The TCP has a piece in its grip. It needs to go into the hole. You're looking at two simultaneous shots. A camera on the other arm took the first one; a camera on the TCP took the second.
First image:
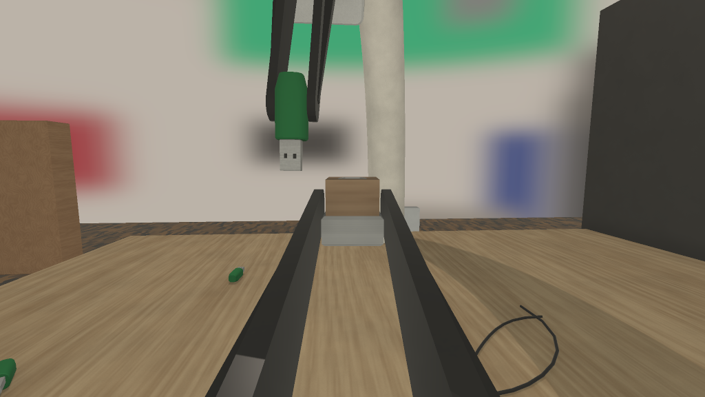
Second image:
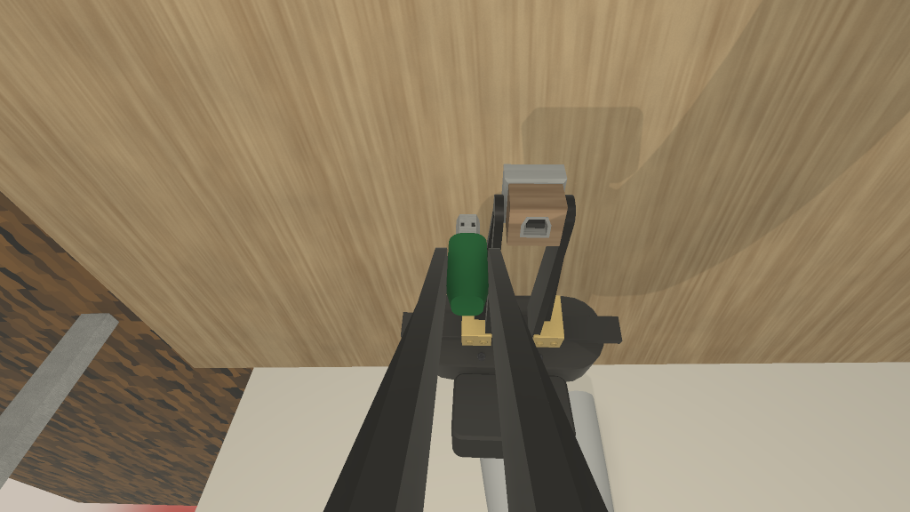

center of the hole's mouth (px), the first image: [352, 178]
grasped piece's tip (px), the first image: [291, 170]
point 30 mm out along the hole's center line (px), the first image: [352, 97]
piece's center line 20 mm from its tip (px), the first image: [291, 119]
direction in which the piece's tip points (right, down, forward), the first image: [-0.02, 1.00, 0.10]
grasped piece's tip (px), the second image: [467, 221]
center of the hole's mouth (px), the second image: [535, 227]
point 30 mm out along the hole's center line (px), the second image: [544, 294]
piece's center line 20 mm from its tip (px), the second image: [467, 263]
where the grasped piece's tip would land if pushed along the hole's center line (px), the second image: [468, 216]
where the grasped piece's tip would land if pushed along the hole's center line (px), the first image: [292, 177]

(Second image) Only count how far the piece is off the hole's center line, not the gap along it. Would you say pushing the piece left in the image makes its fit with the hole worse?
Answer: Yes

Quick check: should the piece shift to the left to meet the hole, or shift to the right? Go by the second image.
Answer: It should shift to the right.

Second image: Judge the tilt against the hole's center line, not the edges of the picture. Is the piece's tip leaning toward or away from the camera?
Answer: It's leaning away from the camera.

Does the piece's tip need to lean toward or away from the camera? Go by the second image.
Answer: It needs to lean toward the camera.

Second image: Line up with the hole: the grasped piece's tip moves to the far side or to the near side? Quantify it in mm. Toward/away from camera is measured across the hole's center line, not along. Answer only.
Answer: far side, 6.9 mm

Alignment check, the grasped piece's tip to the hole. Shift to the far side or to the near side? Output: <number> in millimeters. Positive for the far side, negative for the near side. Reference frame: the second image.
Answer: 6.9

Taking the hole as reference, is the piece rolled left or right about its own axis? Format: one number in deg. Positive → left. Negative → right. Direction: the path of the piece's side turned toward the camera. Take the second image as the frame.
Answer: -0.6

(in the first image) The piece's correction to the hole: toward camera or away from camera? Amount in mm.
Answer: Toward camera, 7.0 mm.
